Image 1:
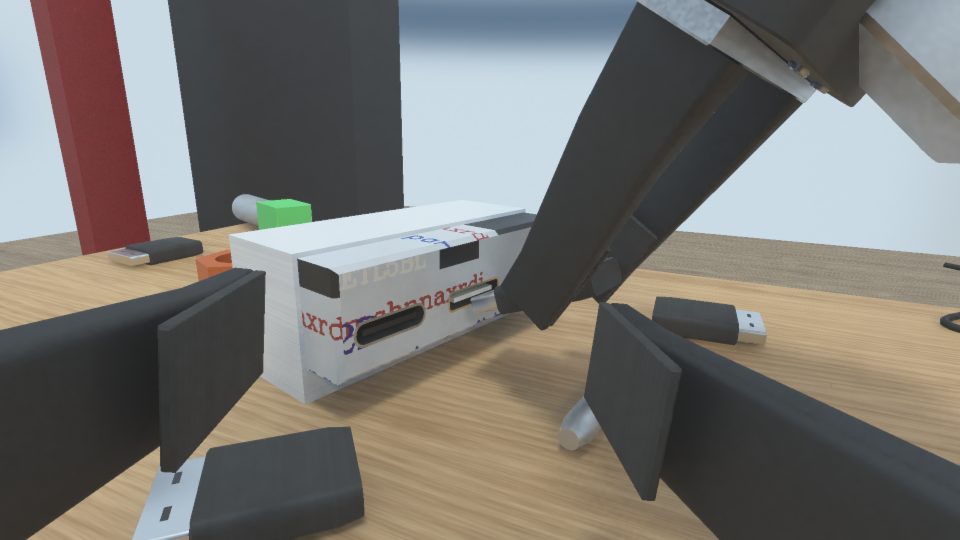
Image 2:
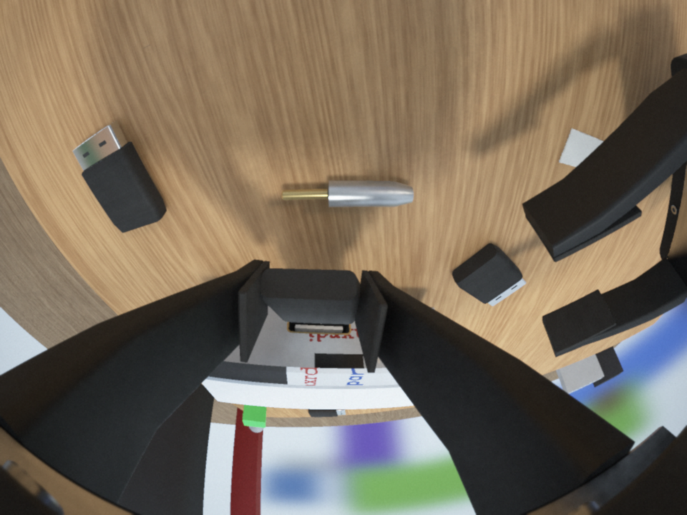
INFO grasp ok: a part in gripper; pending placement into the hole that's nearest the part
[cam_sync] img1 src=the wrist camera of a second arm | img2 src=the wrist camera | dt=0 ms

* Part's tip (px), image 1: (491, 298)
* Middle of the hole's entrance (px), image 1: (474, 293)
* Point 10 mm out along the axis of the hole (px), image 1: (494, 299)
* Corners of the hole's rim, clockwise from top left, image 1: (449, 294), (497, 278), (497, 293), (449, 311)
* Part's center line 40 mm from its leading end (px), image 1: (587, 279)
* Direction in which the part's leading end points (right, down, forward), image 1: [-0.81, 0.20, 0.55]
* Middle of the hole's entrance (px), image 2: (319, 326)
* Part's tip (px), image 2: (320, 317)
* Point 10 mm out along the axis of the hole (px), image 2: (320, 315)
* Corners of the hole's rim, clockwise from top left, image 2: (289, 319), (348, 321), (349, 333), (288, 331)
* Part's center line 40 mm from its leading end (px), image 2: (310, 291)
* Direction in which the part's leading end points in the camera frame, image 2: [0.01, 0.41, 0.91]
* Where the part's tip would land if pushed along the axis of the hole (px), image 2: (319, 326)
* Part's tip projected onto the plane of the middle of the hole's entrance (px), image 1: (474, 293)
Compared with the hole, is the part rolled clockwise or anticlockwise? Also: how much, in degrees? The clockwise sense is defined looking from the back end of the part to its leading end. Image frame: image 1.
Clockwise, 3 degrees
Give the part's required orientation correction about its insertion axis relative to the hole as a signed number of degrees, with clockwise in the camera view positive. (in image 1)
-3°
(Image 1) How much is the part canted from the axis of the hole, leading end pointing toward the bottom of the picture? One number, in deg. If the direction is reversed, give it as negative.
+23
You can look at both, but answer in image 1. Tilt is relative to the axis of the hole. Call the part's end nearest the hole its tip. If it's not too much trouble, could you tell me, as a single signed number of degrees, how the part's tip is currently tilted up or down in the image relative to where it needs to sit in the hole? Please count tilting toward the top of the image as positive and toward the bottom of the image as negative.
-23°
